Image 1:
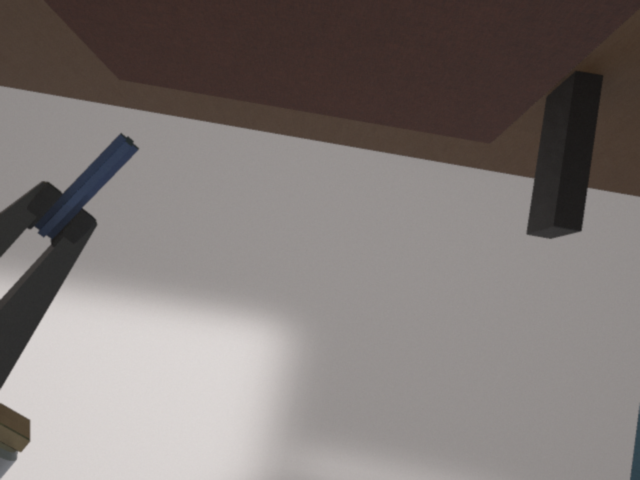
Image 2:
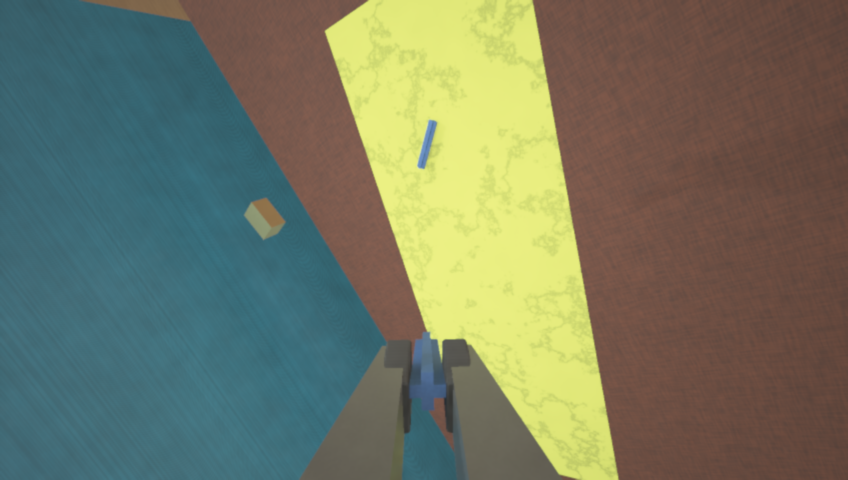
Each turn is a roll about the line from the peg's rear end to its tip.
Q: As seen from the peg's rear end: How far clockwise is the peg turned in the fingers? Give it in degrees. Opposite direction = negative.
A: 0
